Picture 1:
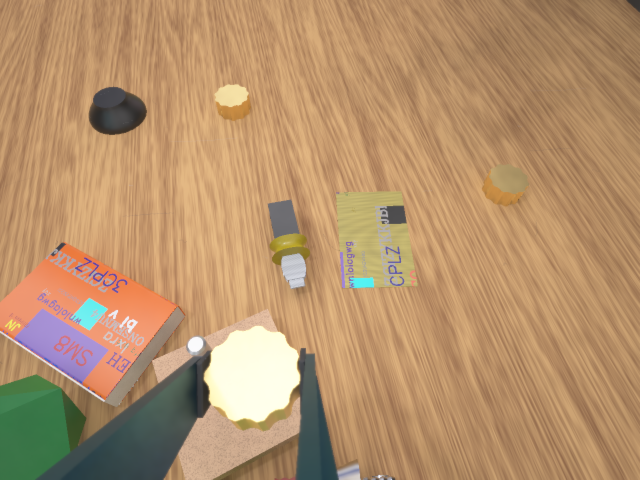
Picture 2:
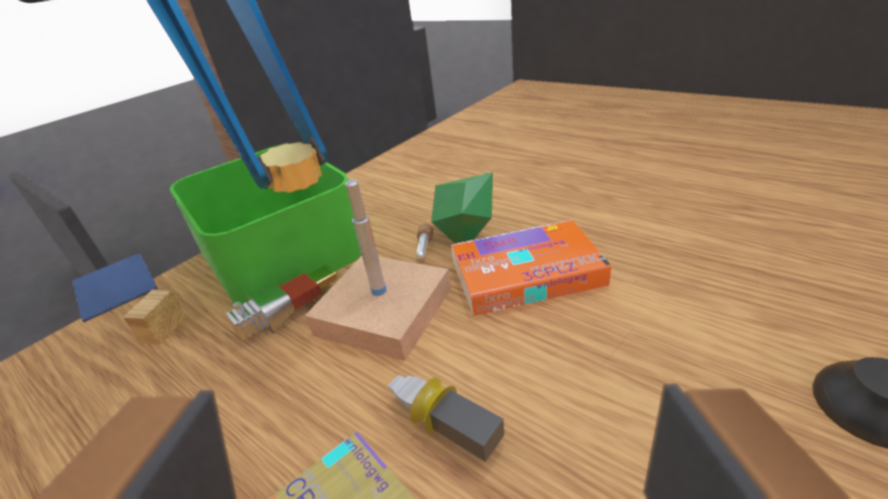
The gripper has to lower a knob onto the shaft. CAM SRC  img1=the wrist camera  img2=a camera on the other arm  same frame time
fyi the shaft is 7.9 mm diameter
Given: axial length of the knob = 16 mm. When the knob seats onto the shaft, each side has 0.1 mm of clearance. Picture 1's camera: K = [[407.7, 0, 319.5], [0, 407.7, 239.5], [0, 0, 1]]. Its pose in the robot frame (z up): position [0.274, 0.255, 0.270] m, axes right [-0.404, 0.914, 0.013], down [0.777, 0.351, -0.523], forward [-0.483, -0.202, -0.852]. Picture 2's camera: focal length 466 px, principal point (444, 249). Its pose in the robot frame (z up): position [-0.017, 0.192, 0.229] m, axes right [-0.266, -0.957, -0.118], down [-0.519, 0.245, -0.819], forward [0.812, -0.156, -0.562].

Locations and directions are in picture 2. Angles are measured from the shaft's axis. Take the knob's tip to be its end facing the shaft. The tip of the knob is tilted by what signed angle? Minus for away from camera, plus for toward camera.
-3°
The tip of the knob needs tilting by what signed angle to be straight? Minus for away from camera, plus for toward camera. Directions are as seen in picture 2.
+3°
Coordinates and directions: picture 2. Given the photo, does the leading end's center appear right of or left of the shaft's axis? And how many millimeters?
left, 31.3 mm
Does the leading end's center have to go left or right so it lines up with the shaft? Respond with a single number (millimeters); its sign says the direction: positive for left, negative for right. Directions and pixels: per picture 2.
-31.3
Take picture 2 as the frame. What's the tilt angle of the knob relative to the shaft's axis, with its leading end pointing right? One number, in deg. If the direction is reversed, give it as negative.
-2
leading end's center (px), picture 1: (258, 384)
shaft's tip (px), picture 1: (195, 344)
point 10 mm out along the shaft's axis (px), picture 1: (188, 336)
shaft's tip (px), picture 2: (351, 181)
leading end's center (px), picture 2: (294, 179)
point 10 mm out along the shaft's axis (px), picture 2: (347, 166)
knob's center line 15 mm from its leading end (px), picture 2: (287, 155)
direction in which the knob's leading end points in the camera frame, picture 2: [0.08, 0.80, 0.59]
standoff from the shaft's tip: 7.4 mm
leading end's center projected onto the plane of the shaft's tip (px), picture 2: (298, 190)
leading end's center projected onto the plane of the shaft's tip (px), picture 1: (260, 389)
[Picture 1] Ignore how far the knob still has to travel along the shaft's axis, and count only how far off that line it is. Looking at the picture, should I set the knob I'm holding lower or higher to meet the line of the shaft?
higher
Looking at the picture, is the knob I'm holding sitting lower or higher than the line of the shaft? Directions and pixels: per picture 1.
lower
